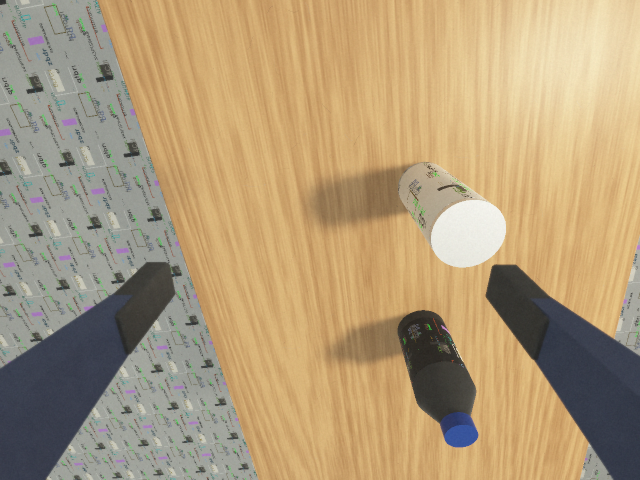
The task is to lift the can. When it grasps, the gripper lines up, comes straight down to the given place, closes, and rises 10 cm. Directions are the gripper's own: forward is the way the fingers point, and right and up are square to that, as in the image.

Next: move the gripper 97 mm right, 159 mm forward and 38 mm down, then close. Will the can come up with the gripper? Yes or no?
Yes
